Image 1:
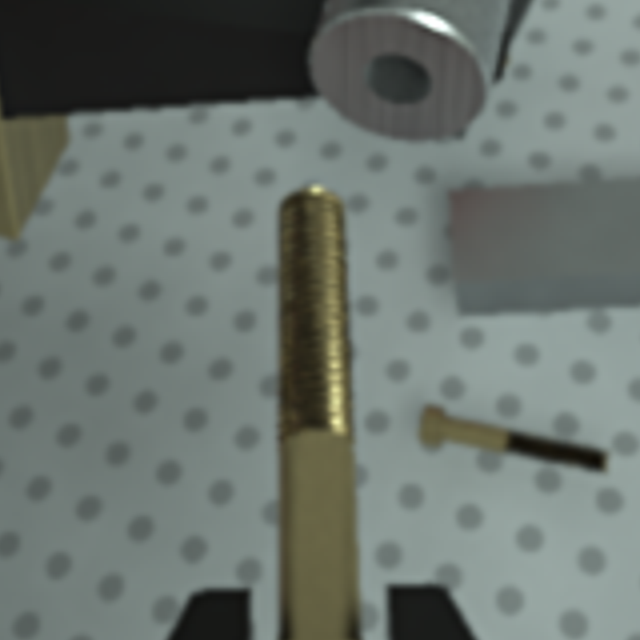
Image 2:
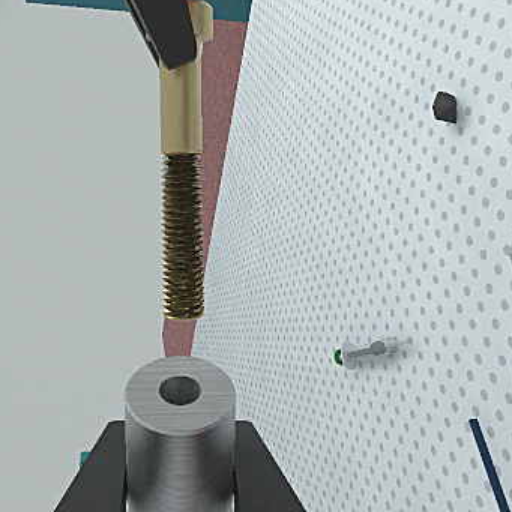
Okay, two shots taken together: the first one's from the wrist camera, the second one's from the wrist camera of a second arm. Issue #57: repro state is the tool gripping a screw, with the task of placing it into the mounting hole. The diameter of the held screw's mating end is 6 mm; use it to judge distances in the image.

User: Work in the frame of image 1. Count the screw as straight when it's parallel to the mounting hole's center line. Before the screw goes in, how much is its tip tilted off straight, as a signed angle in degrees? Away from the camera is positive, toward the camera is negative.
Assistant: +3°
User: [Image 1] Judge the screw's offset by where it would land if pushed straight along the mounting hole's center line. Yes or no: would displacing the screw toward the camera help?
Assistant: Yes
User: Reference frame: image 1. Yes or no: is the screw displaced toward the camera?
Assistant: No
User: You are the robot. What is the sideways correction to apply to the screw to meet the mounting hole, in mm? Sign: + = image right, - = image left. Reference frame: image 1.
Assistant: +4.3 mm
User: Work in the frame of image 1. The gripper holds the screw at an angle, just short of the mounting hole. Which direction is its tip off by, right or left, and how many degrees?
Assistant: Left, 14 degrees
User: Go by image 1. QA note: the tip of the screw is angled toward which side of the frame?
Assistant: Left
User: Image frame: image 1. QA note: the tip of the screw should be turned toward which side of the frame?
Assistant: Right
